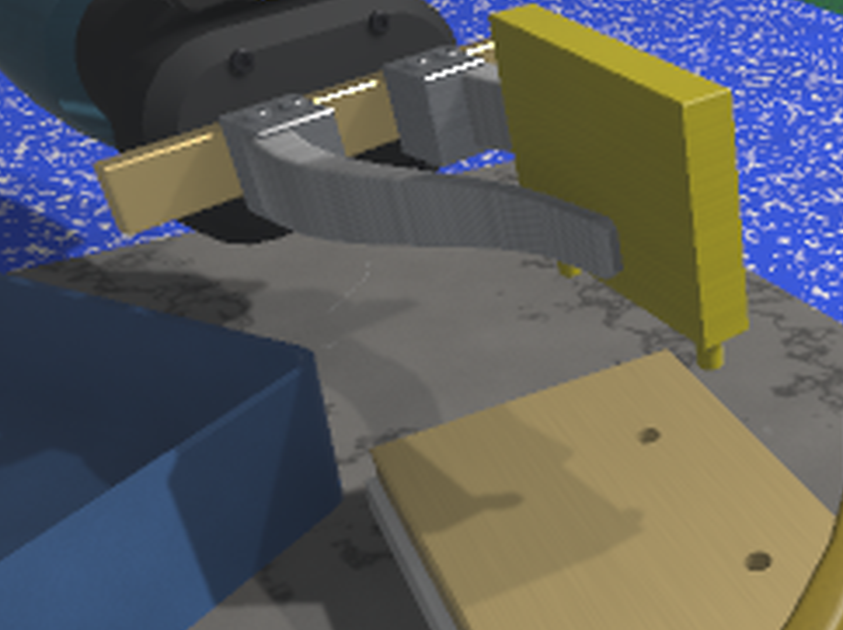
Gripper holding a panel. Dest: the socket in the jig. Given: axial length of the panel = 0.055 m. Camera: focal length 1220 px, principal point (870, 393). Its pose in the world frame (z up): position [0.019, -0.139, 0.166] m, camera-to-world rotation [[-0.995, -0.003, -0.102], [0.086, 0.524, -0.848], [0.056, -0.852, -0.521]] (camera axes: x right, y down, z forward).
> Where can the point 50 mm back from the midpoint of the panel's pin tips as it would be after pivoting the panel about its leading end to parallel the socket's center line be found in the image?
(601, 71)
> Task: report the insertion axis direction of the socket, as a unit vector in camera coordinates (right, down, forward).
[0.02, 0.83, 0.56]
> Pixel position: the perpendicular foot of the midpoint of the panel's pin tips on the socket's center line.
(683, 371)
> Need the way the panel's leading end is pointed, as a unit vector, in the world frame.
[-0.06, -0.07, -1.00]
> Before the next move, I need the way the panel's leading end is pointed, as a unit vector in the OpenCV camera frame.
[0.00, 0.81, 0.58]
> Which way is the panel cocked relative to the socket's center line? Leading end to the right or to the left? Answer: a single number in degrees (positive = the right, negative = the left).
-1
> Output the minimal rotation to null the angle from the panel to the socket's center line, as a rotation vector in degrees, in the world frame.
[1, 1, 0]
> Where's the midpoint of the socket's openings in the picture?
(699, 494)
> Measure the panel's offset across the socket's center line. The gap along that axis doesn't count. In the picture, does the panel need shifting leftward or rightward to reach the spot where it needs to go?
It needs shifting rightward.
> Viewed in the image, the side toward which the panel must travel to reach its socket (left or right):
Right
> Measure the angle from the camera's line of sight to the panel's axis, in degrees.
59 deg
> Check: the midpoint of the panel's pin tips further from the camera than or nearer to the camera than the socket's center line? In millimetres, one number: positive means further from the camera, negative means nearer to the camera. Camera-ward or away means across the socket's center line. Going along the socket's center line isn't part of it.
22.3
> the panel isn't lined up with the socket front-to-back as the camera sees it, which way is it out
back, away from the camera
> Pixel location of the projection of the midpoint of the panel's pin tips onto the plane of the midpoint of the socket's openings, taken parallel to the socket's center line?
(653, 434)
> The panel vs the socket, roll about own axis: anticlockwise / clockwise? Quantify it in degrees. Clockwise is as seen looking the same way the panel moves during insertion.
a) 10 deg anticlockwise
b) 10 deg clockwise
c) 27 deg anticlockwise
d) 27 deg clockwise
a
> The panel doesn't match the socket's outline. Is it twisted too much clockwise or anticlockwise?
anticlockwise
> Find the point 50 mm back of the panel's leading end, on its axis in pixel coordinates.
(604, 73)
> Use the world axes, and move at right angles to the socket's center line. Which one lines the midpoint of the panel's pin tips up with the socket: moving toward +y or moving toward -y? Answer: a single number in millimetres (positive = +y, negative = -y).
21.2
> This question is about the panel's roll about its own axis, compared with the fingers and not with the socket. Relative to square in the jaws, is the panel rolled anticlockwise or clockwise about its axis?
Clockwise
